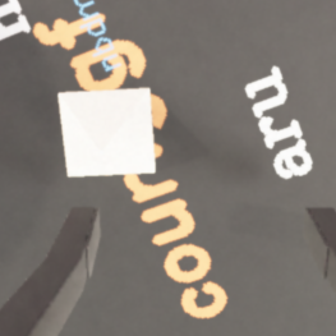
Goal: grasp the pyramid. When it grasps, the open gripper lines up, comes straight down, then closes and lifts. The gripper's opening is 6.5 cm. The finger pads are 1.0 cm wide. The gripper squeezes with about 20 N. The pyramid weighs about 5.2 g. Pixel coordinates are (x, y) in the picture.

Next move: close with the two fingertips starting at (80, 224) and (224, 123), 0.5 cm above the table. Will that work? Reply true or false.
false
